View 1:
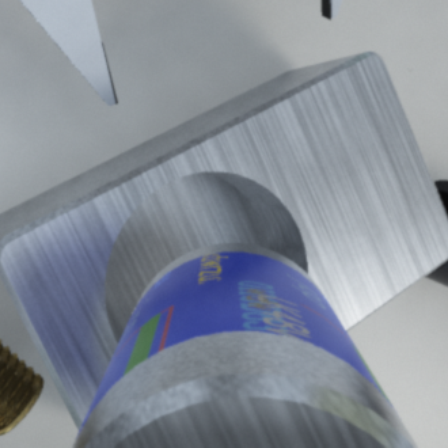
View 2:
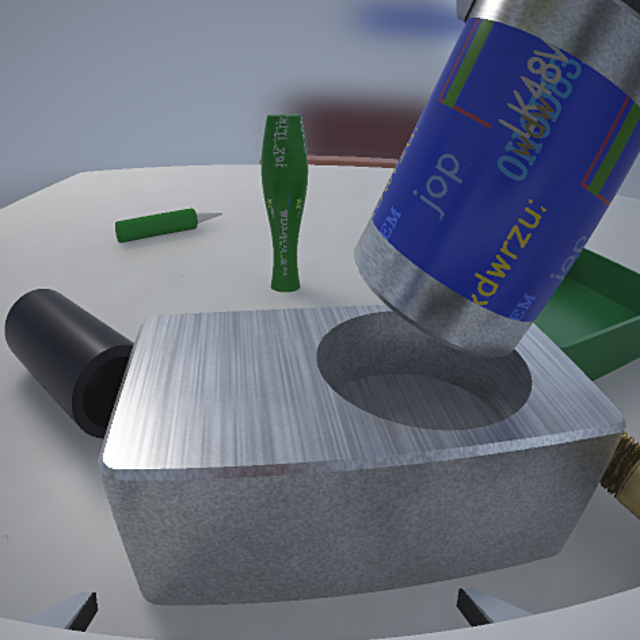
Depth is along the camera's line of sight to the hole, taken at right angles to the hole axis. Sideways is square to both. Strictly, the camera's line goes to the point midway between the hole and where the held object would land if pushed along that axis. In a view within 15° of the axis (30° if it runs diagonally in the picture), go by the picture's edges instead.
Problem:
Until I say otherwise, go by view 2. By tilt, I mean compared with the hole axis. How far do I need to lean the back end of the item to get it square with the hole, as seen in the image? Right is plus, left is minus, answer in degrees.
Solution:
-23°

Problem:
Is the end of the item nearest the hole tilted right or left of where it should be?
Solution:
left

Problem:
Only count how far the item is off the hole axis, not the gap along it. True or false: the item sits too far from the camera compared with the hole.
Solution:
True

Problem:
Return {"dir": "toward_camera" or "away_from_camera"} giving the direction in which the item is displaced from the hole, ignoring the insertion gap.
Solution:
{"dir": "away_from_camera"}
